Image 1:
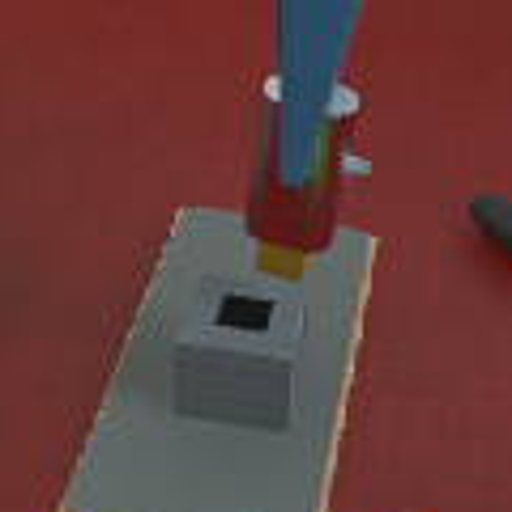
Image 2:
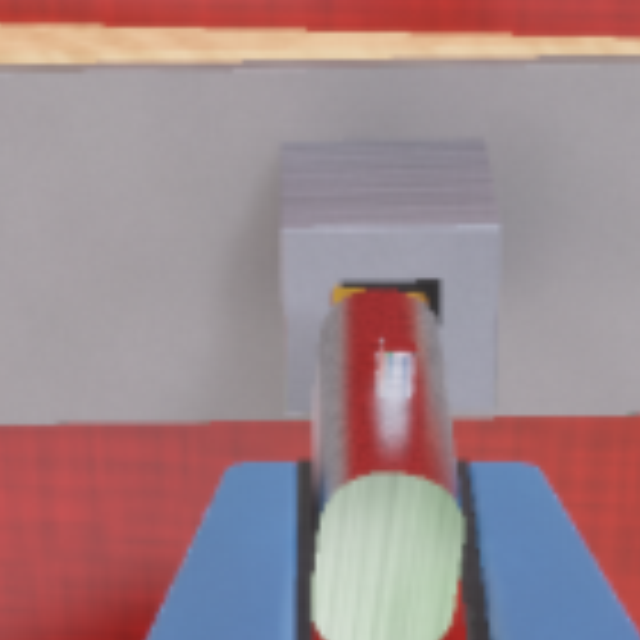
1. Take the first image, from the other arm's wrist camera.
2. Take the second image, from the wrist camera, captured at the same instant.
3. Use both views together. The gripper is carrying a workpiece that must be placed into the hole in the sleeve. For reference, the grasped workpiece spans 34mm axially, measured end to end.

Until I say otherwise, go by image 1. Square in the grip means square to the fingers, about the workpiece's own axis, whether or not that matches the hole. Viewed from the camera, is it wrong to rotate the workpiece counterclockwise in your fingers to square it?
No
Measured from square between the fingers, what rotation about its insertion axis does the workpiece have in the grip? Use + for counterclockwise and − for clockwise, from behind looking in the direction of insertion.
-5°
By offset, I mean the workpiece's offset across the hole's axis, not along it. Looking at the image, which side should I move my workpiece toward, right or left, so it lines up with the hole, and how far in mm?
Left, 6.1 mm
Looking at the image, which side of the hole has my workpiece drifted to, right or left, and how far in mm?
Right, 6.1 mm
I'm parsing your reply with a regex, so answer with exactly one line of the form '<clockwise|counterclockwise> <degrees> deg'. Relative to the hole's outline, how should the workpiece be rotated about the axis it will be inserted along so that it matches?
counterclockwise 6 deg
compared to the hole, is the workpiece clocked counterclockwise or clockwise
clockwise
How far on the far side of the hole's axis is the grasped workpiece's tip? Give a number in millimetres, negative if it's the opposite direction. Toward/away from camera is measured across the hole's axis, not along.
1.0
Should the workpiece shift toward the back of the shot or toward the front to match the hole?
Toward the front
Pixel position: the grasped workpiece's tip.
x=283, y=264
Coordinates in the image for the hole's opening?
x=244, y=312
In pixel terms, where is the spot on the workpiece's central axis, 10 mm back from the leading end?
x=291, y=217
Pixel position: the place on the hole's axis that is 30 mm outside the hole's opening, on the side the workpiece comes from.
x=252, y=168
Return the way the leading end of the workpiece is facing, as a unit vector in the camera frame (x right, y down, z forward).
[-0.12, 0.83, 0.54]
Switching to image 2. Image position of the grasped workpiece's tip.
x=374, y=329
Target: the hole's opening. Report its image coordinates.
x=390, y=322
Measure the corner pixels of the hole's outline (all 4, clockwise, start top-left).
x=341, y=281, x=440, y=279, x=439, y=364, x=342, y=365
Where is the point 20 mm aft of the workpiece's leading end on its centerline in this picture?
x=381, y=457
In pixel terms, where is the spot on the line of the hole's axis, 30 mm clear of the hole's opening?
x=407, y=536
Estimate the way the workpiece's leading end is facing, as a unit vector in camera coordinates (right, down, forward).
[0.00, -0.31, 0.95]
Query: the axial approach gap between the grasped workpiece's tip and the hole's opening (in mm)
10.1
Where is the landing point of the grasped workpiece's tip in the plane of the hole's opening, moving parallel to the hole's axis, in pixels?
x=370, y=267
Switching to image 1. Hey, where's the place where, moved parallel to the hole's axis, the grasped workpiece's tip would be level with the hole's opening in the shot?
x=280, y=311
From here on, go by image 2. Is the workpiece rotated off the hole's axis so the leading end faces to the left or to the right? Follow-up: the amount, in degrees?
0°
